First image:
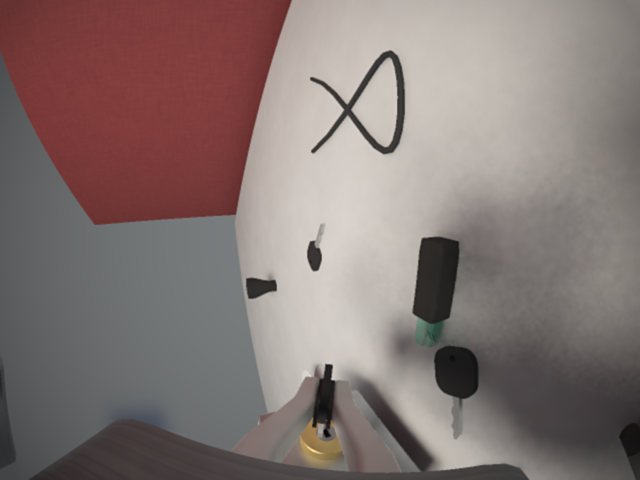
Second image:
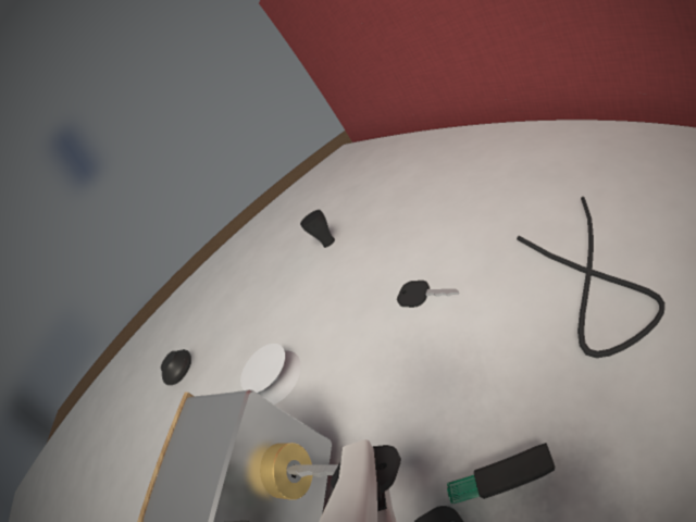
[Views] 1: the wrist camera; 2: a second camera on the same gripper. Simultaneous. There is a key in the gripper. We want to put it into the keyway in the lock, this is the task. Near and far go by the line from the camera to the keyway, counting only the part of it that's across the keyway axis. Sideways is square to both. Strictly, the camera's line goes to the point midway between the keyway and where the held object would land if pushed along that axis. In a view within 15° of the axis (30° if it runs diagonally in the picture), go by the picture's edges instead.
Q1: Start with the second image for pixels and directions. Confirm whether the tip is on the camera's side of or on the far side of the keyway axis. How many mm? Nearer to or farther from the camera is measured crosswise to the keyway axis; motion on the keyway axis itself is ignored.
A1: Camera's side, 5 mm

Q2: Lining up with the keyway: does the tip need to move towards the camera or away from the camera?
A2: Away

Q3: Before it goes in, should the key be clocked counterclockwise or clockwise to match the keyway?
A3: counterclockwise

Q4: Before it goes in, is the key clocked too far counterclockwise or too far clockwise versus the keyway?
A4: clockwise
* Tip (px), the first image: (319, 436)
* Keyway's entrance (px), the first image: (326, 433)
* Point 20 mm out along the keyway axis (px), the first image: (329, 414)
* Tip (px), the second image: (288, 470)
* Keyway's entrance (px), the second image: (294, 471)
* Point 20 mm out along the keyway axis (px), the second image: (328, 472)
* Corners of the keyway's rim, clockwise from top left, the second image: (293, 464), (298, 466), (295, 478), (291, 476)
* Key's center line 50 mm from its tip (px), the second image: (386, 468)
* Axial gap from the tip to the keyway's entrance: 0 mm
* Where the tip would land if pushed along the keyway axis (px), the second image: (288, 470)
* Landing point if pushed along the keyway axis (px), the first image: (319, 436)
